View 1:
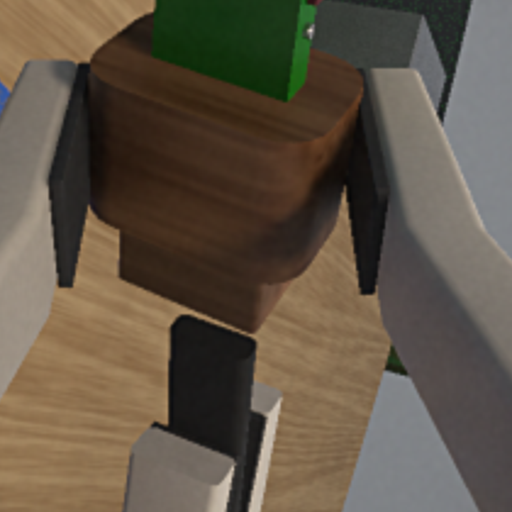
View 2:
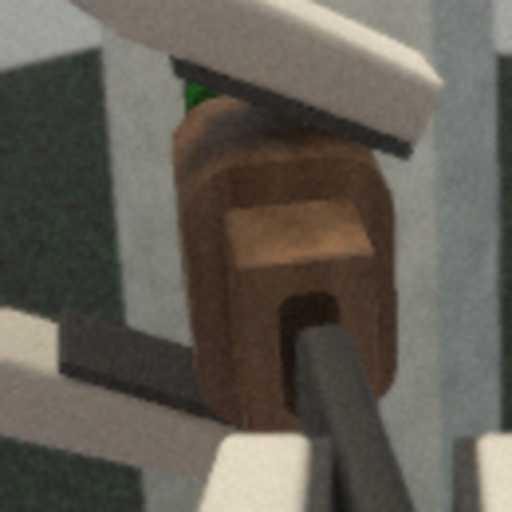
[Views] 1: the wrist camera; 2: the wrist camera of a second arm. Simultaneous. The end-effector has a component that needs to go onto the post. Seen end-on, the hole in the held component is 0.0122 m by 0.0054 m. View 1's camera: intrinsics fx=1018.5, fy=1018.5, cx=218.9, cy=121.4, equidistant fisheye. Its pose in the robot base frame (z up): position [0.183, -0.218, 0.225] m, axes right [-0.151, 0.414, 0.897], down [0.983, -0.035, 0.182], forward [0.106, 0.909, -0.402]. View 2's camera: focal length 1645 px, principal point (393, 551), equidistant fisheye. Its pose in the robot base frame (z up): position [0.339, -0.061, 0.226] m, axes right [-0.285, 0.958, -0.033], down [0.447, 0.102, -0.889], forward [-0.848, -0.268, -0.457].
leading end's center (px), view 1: (205, 279)
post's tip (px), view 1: (213, 336)
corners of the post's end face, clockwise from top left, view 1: (181, 311), (260, 340), (246, 362), (165, 332)
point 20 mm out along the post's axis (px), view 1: (220, 213)
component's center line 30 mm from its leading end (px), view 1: (227, 68)
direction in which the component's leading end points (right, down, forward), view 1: [-0.08, 0.83, 0.56]
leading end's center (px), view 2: (311, 355)
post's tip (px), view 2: (325, 389)
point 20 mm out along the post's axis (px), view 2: (293, 289)
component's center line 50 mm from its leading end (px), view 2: (251, 146)
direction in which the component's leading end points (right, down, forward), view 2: [0.18, 0.57, -0.80]
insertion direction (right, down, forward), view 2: [0.18, 0.54, -0.82]
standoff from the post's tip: 9.1 mm
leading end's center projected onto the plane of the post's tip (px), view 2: (327, 405)
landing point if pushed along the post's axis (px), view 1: (203, 332)
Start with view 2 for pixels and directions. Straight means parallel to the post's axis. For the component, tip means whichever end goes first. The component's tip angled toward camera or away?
away
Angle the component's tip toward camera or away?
toward
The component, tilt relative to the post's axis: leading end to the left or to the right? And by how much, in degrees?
left, 1°
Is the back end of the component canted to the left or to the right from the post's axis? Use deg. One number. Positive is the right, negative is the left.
1
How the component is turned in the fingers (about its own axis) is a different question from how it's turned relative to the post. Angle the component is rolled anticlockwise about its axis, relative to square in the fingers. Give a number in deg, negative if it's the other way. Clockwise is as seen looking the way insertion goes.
-26
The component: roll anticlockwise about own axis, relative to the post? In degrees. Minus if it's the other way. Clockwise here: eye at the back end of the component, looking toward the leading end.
-2
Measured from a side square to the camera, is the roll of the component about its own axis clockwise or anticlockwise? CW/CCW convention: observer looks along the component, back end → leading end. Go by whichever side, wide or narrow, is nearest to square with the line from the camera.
anticlockwise
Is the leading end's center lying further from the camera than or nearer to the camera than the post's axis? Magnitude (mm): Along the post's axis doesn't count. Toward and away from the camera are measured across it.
further, 1.4 mm
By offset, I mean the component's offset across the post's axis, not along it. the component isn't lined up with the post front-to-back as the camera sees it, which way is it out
back, away from the camera
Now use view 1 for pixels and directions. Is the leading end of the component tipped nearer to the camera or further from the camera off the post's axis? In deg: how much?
further, 1°
